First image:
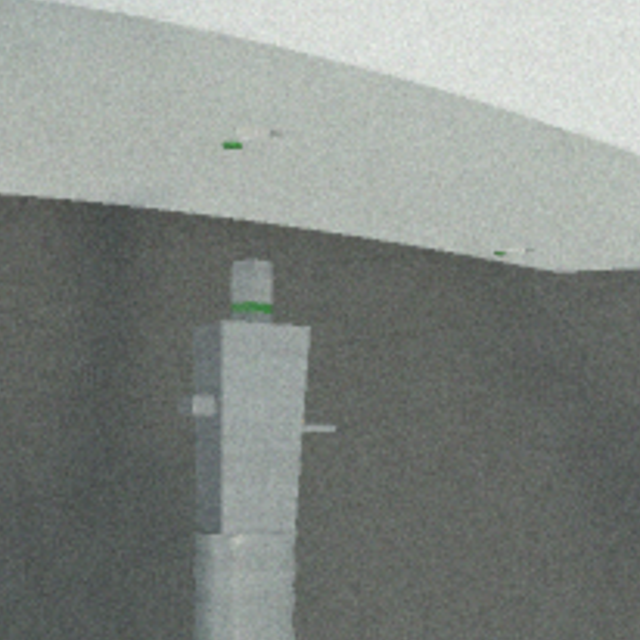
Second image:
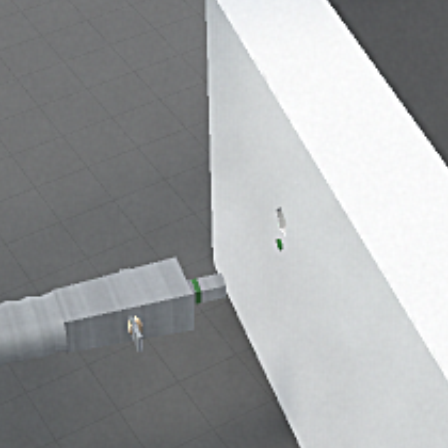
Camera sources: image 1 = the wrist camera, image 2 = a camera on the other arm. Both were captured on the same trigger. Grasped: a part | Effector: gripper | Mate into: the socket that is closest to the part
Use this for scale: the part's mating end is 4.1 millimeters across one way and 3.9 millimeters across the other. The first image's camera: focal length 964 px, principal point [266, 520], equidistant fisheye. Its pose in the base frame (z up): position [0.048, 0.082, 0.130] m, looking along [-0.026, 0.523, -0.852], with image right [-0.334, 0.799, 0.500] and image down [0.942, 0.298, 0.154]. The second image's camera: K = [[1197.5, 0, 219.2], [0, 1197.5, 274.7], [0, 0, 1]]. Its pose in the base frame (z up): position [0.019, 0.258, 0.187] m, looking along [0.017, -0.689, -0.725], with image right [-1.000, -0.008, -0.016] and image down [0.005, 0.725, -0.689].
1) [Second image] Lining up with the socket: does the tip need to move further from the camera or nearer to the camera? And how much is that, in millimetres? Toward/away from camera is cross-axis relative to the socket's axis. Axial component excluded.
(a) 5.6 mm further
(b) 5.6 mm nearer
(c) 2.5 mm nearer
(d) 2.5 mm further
c

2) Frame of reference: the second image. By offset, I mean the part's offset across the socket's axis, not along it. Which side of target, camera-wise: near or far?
Far.

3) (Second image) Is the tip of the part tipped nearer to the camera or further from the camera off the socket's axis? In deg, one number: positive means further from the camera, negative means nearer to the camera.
2

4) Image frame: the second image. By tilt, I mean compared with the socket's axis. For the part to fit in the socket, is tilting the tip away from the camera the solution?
No

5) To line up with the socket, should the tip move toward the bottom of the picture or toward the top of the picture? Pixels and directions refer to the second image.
up

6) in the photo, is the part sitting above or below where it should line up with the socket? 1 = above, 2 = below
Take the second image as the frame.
2

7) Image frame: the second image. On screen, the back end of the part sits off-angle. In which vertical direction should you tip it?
Down

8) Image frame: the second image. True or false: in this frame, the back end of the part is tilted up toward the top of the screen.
True
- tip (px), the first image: [251, 262]
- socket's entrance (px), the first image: [258, 133]
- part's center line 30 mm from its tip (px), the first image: [245, 554]
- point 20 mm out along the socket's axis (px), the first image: [247, 340]
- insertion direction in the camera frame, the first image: [0.05, -0.99, -0.15]
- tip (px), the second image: [222, 284]
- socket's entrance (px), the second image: [281, 221]
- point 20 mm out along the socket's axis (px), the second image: [165, 250]
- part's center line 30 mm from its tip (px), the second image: [44, 324]
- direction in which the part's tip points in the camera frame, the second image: [0.94, -0.21, 0.25]
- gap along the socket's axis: 11.7 mm
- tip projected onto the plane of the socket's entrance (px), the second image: [289, 267]
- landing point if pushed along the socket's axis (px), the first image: [257, 152]
